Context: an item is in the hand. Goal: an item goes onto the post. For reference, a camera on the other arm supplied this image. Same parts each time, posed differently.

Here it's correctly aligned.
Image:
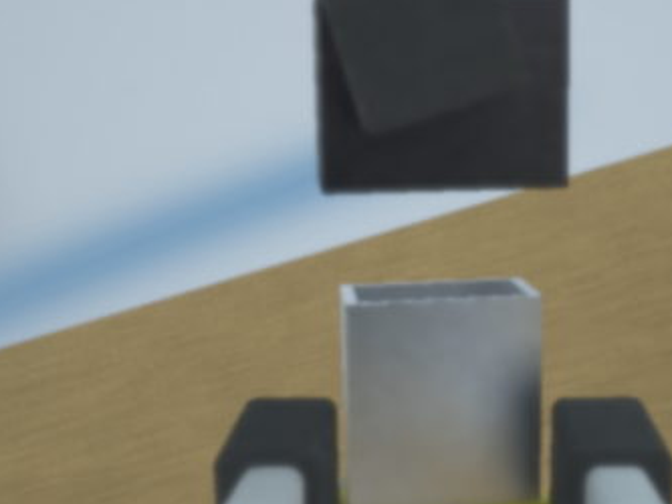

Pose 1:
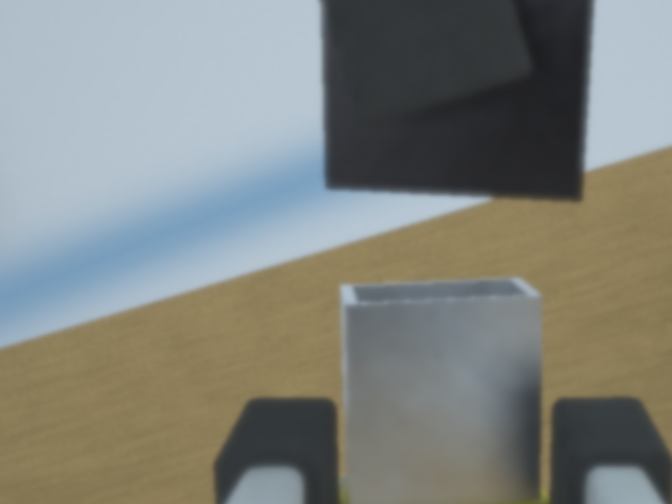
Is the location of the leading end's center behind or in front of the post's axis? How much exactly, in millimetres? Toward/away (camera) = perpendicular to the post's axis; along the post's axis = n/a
3.6 mm in front
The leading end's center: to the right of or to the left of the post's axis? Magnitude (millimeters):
2.6 mm right
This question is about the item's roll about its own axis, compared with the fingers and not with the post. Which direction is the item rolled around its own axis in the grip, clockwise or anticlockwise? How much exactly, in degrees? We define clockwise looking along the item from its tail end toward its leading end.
6° clockwise
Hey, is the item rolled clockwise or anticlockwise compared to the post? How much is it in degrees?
17° clockwise
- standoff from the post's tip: 13.1 mm

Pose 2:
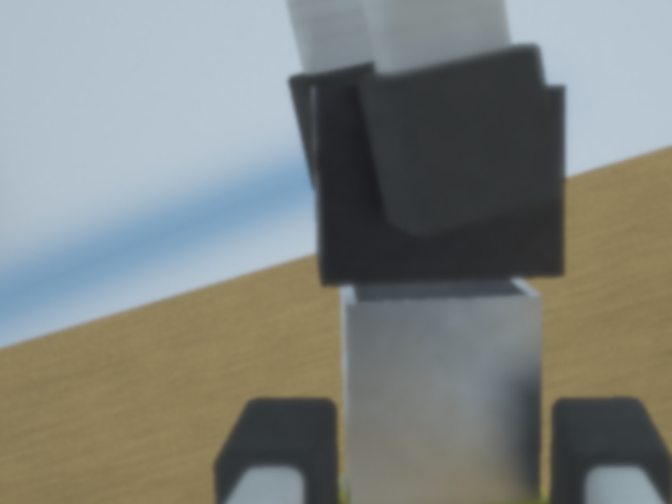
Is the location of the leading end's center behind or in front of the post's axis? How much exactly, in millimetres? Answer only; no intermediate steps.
0.0 mm
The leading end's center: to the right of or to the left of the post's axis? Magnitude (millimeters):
0.4 mm left
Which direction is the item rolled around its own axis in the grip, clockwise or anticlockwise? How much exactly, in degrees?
14° clockwise
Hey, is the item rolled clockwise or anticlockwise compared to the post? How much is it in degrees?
0°
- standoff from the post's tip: 2.4 mm

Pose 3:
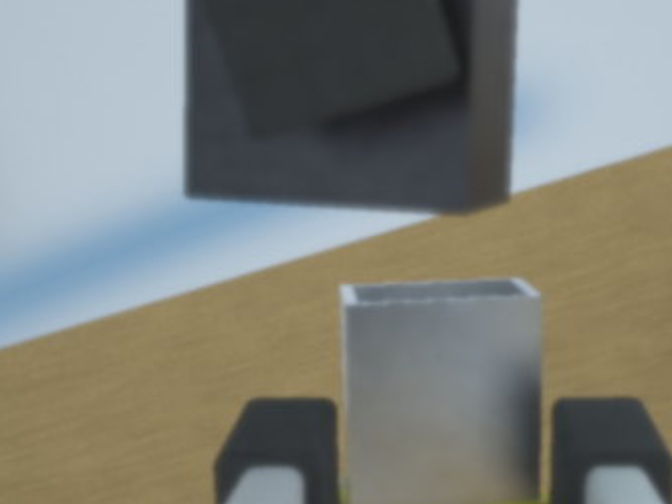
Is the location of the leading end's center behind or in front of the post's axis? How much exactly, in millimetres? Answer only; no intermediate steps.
18.5 mm in front
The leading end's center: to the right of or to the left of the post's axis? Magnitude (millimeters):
8.6 mm left
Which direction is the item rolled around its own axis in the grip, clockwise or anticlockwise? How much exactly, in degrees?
27° clockwise
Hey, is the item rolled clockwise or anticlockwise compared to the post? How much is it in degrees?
27° clockwise
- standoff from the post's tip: 12.6 mm
